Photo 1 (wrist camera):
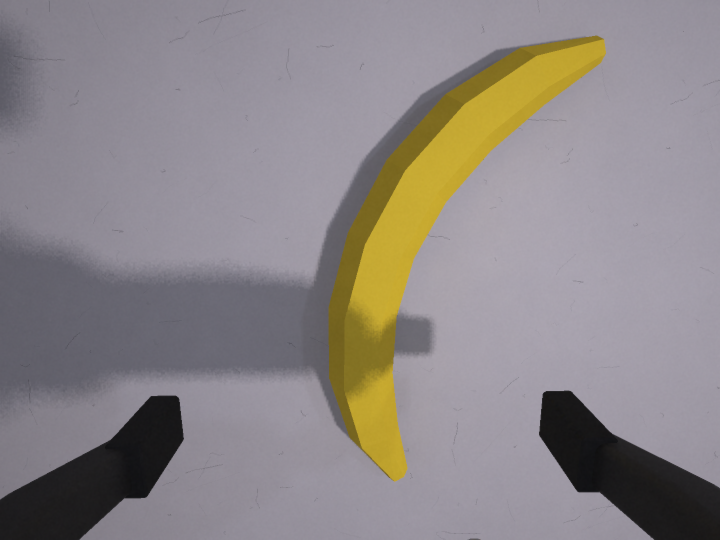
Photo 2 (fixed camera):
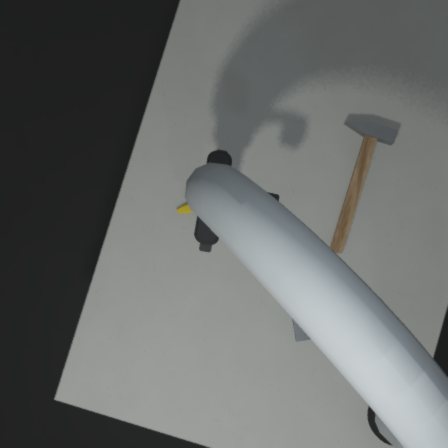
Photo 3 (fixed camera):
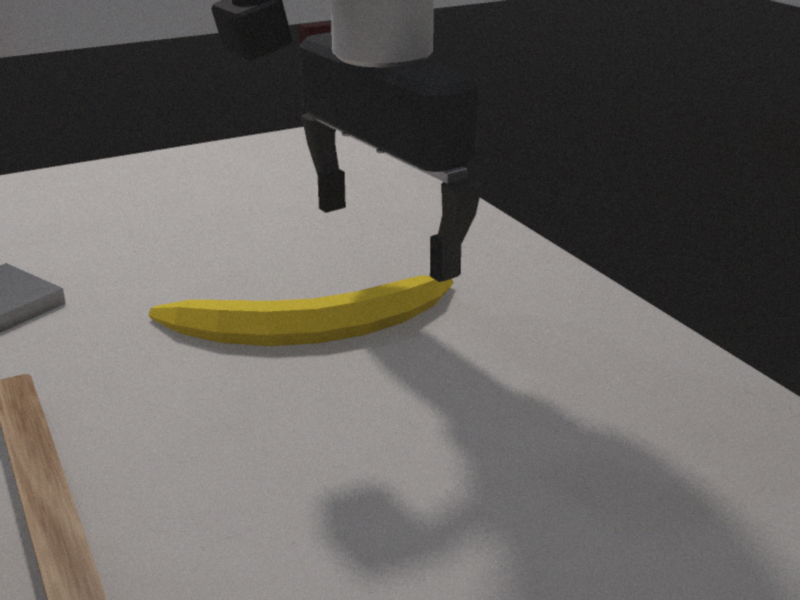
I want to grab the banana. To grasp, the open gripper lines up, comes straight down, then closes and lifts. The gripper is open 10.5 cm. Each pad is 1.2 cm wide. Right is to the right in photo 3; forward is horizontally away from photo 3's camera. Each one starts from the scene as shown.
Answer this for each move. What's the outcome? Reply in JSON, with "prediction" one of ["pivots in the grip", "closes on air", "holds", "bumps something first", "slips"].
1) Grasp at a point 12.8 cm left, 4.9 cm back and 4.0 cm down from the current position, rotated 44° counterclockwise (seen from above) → {"prediction": "closes on air"}
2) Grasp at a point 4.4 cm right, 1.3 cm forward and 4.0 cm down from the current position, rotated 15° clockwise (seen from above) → {"prediction": "slips"}
